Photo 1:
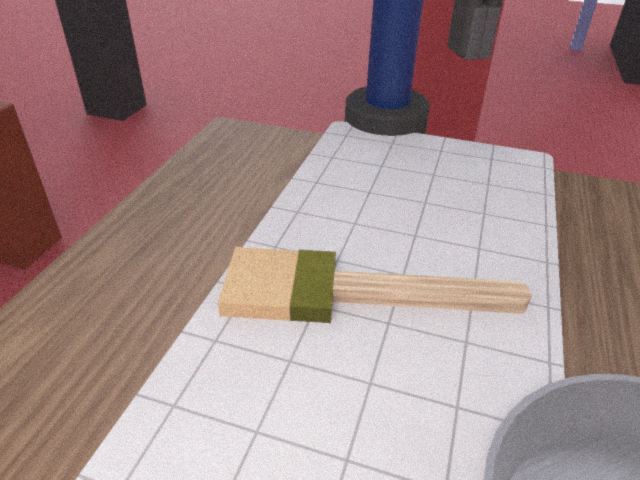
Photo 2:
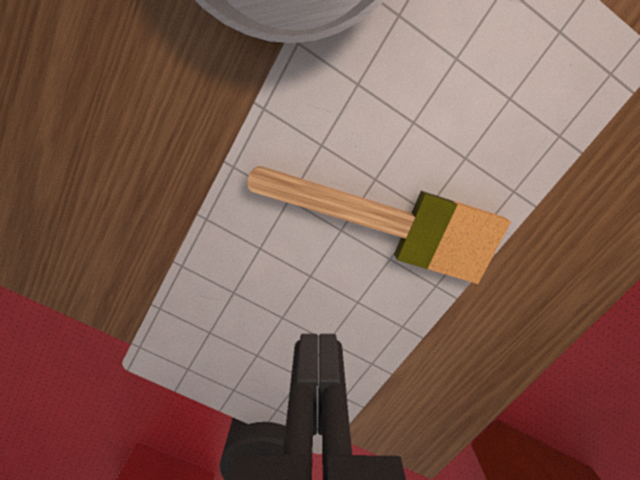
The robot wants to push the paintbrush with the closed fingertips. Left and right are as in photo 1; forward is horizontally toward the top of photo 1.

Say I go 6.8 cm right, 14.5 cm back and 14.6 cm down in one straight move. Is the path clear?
No.
